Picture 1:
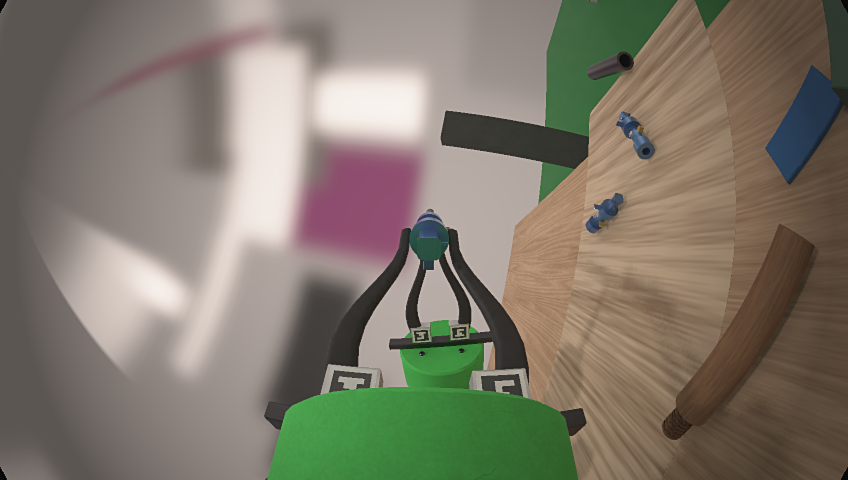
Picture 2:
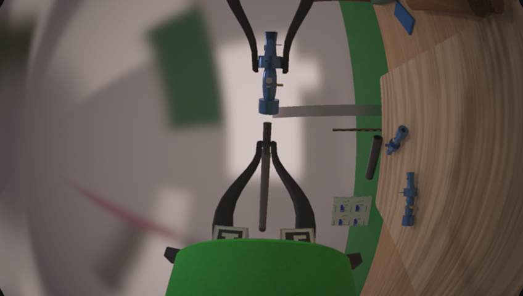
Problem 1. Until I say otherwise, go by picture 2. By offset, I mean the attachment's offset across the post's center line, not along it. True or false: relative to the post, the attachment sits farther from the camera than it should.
True
